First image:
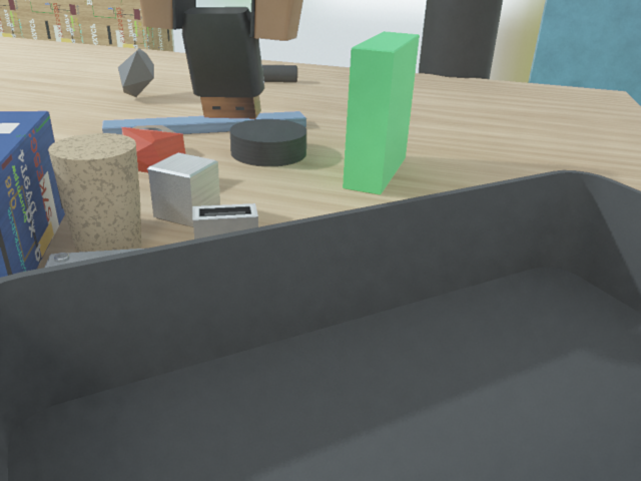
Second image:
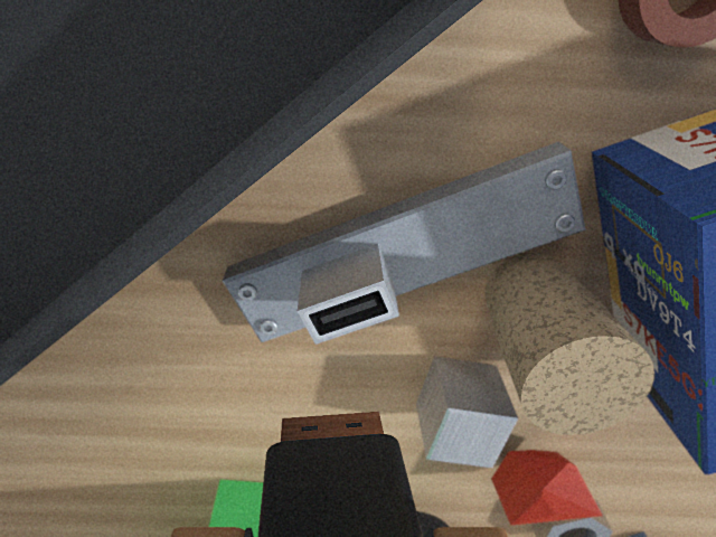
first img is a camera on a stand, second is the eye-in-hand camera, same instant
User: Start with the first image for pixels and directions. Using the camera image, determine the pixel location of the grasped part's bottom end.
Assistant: [232, 114]

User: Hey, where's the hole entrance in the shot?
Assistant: [225, 211]

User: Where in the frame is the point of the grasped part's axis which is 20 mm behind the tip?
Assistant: [223, 54]

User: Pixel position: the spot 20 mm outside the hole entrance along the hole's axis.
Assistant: [222, 159]

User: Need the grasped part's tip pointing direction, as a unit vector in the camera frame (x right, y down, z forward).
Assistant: [0.05, 0.81, 0.59]

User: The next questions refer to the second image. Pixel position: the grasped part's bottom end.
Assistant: [331, 428]

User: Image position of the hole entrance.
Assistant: [348, 313]

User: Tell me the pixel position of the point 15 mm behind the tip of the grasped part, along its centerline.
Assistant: [335, 488]

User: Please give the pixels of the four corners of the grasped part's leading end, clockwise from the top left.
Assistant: [281, 417], [379, 410], [378, 438], [284, 445]

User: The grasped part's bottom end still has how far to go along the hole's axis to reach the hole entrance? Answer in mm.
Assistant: 35.7 mm

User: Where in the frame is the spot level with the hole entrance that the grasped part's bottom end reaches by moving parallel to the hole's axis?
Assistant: [333, 318]

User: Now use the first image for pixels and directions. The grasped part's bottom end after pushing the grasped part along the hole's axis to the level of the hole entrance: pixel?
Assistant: [236, 211]

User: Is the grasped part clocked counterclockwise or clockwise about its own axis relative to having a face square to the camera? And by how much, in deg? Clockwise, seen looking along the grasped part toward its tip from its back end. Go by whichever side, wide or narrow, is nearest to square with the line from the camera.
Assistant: Clockwise, 21 degrees

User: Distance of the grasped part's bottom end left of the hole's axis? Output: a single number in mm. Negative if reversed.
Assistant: -4.1

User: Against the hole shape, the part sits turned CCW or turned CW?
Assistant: CW

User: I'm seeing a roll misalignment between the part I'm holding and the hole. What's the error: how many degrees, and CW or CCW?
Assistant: 21° CW

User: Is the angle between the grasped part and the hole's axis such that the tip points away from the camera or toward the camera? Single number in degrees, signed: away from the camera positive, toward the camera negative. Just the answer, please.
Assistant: 7

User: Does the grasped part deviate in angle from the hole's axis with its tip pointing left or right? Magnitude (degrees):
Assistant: Right, 6 degrees

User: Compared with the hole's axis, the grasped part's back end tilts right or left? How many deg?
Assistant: Left, 6 degrees

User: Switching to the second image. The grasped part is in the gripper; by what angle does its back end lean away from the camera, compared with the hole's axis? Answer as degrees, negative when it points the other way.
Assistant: -9

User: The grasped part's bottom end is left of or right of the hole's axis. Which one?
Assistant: Left
